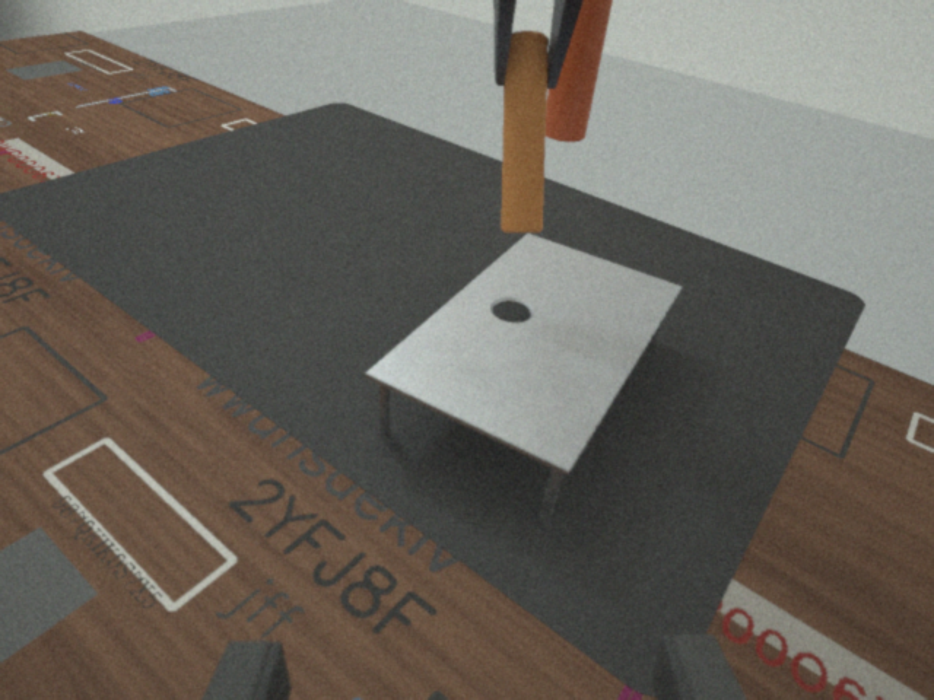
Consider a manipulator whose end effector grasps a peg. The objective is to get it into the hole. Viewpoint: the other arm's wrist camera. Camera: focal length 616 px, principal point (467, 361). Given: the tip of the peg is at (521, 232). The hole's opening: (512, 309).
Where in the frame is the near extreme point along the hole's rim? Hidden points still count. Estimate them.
(510, 320)
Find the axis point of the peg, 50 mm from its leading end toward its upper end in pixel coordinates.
(524, 116)
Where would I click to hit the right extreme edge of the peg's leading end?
(539, 232)
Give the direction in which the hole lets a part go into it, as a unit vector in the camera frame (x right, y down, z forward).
[-0.08, 0.76, 0.64]
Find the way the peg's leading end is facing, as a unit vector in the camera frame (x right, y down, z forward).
[-0.01, 0.97, 0.23]
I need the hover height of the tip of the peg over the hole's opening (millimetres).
38.5 mm
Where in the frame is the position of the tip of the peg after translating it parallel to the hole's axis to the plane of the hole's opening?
(511, 301)
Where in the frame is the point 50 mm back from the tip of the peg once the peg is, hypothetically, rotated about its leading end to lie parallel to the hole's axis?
(538, 122)
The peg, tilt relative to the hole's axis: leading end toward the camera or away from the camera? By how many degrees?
Toward, 26°
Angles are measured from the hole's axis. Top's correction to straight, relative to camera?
26° toward the camera.
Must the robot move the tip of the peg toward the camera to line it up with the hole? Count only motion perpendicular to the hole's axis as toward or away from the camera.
Yes
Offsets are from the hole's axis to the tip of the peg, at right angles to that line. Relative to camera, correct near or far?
Near
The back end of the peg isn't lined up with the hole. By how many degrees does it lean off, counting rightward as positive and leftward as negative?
-7°
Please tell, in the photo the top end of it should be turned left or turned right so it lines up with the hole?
right
